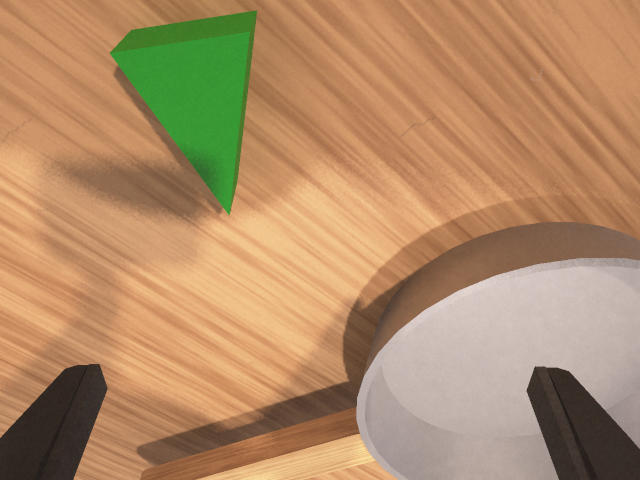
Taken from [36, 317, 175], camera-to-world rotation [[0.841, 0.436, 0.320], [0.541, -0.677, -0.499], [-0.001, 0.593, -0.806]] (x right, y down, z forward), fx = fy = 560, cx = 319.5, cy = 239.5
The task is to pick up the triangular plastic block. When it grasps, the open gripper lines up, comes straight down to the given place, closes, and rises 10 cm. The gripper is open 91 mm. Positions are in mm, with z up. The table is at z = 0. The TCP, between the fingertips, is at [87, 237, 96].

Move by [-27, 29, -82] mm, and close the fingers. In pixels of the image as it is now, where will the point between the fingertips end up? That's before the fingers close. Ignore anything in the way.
[294, 66]

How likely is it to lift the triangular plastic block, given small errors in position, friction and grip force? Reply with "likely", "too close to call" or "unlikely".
unlikely
